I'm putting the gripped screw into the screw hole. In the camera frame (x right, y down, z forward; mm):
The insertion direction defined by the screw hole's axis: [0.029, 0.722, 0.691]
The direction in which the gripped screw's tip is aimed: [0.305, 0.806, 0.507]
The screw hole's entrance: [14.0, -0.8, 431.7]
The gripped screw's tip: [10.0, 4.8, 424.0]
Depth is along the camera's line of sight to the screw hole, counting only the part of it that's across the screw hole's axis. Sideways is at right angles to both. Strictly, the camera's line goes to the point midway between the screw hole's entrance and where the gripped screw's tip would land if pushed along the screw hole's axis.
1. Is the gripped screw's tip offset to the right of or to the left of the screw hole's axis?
Left

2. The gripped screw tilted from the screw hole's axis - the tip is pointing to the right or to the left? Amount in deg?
Right, 16.2°

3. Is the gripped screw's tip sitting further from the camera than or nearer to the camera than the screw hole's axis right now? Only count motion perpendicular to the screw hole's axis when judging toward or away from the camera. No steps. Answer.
Nearer

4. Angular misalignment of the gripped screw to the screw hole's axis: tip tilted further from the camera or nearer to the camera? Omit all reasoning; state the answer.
Nearer
